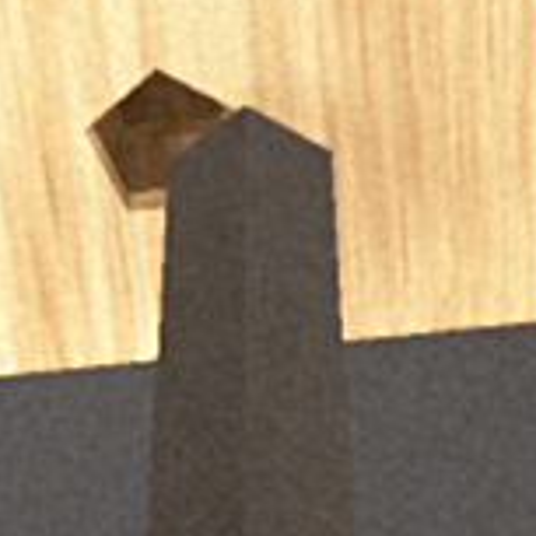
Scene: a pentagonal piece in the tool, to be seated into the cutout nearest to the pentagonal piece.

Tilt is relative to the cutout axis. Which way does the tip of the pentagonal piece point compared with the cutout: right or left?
Right
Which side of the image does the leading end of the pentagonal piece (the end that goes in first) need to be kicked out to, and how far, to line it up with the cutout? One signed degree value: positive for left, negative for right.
2.0°
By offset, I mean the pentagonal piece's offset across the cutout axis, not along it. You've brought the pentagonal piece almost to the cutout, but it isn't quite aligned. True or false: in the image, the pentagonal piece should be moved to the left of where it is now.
True
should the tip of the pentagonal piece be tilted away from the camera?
yes
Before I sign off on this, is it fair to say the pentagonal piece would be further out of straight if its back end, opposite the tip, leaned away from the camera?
Yes
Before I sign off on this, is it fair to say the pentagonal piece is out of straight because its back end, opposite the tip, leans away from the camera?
Yes
